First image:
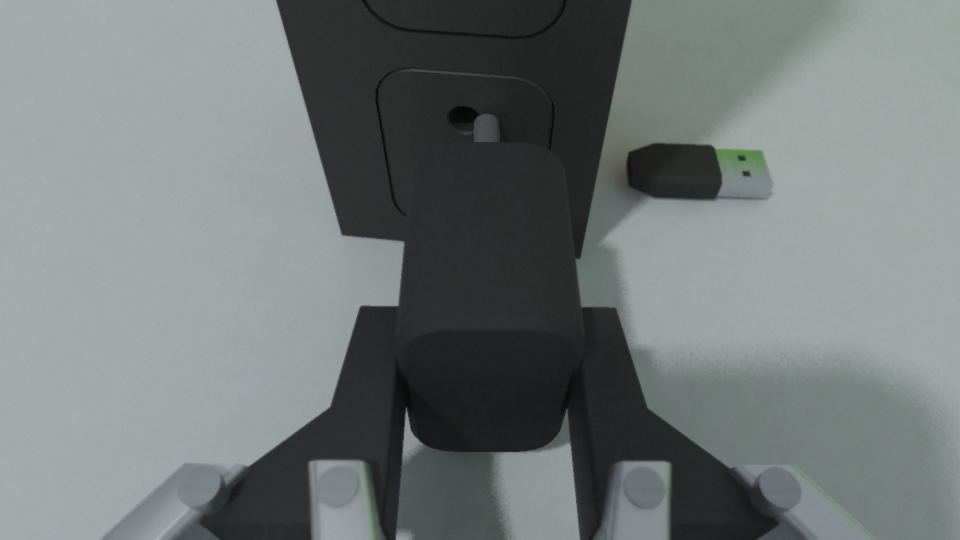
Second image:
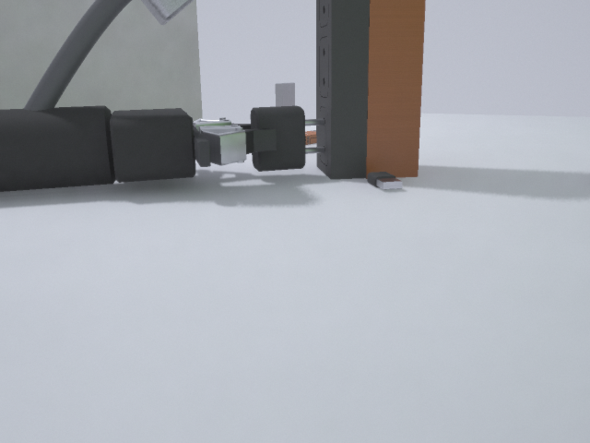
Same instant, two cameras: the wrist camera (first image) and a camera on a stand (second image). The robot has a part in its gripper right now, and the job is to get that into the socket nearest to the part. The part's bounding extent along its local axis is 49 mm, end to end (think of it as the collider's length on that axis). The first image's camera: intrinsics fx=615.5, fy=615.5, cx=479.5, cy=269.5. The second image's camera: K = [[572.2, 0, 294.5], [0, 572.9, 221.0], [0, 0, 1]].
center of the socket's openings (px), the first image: x=465, y=160
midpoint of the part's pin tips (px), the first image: x=485, y=161
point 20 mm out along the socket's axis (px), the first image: x=448, y=240
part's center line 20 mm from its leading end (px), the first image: x=486, y=244
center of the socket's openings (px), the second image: x=323, y=135
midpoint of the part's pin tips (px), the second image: x=324, y=135
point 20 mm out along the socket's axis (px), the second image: x=295, y=136
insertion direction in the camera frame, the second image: [0.99, -0.05, 0.13]
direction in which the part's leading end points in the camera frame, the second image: [0.96, -0.09, 0.26]
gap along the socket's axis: 0 mm
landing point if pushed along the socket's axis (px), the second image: x=324, y=135
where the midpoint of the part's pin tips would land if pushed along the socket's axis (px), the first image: x=485, y=160

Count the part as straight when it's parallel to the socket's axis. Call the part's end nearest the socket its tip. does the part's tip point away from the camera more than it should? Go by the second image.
yes

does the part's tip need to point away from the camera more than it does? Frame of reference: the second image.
no

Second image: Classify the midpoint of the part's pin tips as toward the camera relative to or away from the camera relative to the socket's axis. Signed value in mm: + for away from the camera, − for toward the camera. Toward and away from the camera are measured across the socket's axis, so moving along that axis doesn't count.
-4

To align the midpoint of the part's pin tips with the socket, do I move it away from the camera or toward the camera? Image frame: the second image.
away

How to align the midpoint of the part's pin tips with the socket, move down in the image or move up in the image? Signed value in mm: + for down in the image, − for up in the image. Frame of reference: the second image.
0

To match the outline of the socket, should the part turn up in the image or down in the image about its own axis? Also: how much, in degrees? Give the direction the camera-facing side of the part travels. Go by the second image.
1 degree up

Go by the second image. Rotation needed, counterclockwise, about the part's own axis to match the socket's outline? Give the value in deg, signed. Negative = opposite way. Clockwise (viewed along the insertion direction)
1
